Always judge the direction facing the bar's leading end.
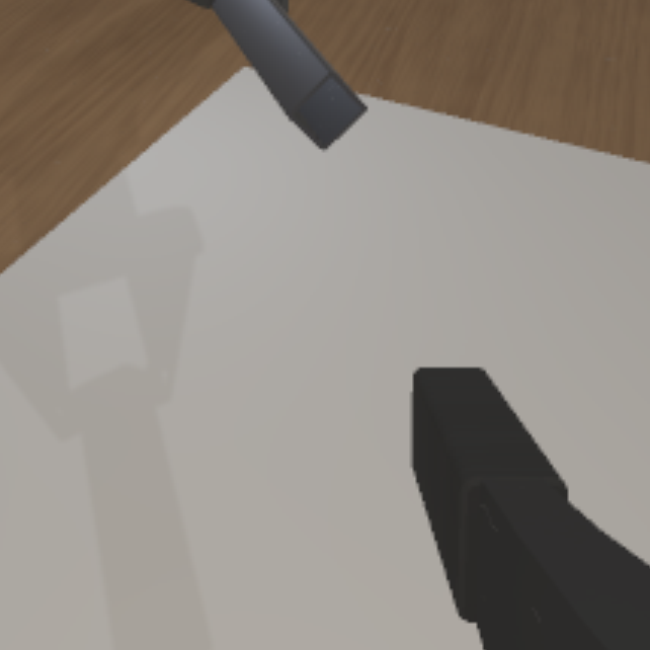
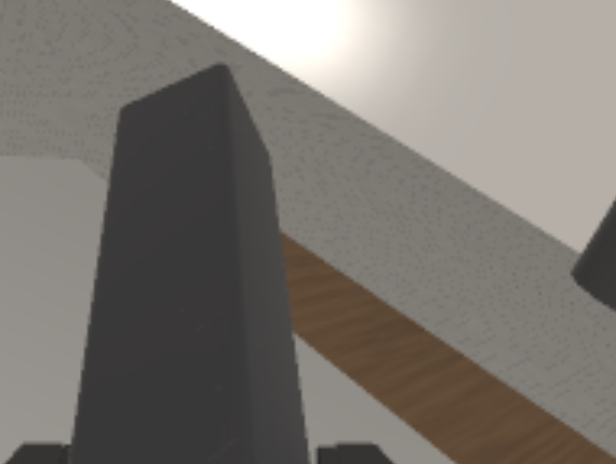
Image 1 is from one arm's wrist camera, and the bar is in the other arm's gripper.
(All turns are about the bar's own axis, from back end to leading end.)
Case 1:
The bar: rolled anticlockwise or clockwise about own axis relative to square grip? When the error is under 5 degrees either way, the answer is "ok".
clockwise
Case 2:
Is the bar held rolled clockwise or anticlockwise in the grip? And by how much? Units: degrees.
25 degrees clockwise
